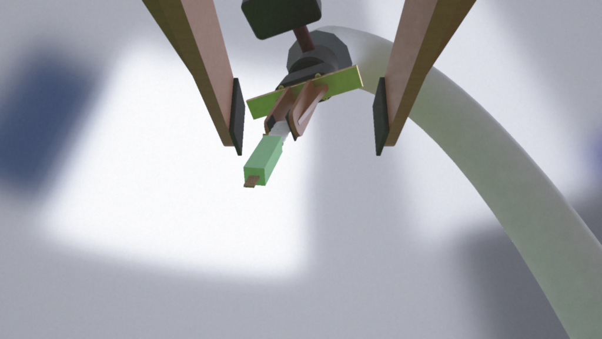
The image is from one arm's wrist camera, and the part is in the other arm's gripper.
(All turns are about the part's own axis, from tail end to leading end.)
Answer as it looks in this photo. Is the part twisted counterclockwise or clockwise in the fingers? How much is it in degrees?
Clockwise, 19°
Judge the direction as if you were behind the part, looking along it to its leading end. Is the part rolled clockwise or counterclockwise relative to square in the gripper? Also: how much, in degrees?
Counterclockwise, 19°
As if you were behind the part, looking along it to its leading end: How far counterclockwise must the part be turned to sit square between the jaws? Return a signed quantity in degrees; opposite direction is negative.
-19
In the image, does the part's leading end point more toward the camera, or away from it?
Toward
